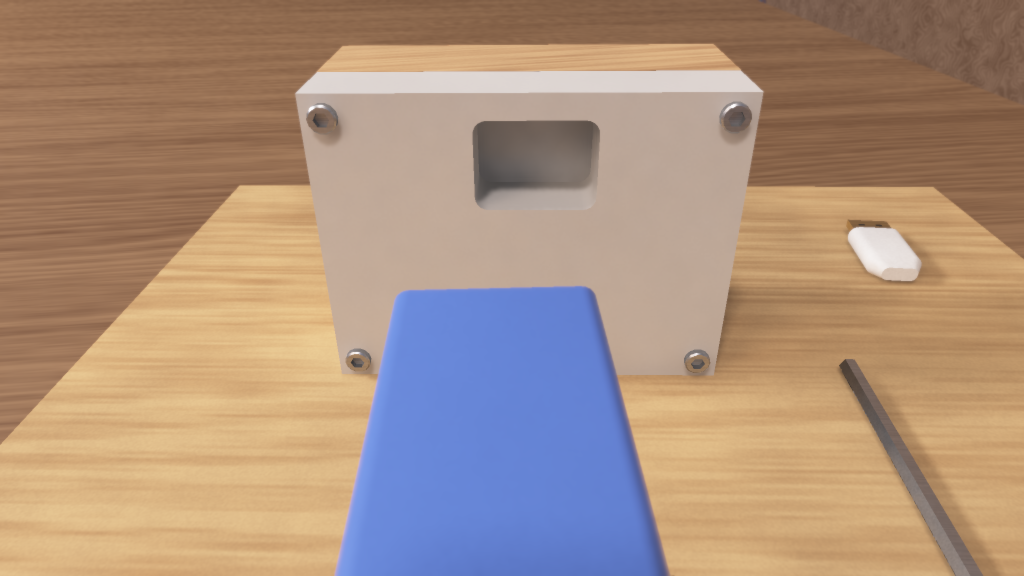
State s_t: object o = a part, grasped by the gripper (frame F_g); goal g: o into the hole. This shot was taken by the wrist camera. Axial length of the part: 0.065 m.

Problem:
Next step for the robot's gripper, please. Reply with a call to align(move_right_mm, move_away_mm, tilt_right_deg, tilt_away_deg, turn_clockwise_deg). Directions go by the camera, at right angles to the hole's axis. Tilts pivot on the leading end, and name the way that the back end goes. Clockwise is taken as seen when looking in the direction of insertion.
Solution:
align(6.5, 2.4, -3, 1, 0)

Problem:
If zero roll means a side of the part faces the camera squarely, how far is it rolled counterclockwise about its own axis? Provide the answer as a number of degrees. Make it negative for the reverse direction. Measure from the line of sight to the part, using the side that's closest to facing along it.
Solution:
0
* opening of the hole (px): x=535, y=166
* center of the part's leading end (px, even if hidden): x=496, y=346
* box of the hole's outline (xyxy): [471, 120, 601, 210]
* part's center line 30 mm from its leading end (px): x=500, y=513
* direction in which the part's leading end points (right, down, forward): [-0.03, -0.50, 0.86]
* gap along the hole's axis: 76 mm
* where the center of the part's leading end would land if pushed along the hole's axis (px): x=508, y=156
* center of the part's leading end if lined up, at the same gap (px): x=542, y=361
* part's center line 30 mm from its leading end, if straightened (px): x=486, y=515
